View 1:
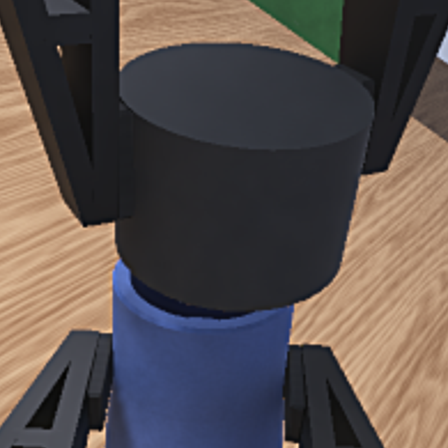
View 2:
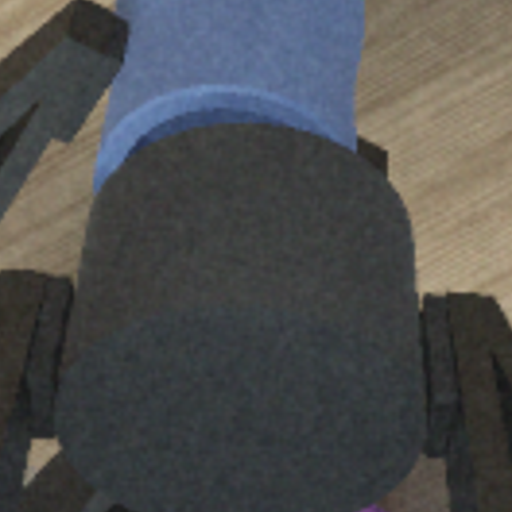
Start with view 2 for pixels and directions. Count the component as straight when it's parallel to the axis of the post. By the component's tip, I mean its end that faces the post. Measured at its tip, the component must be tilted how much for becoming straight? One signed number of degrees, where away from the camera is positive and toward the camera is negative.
+3°
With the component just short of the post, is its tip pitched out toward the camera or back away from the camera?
Out toward the camera
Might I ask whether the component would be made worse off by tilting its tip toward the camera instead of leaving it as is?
Yes
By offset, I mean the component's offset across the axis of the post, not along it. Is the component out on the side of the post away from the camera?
Yes
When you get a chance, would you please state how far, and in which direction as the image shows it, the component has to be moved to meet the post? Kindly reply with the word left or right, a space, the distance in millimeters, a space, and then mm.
left 3 mm
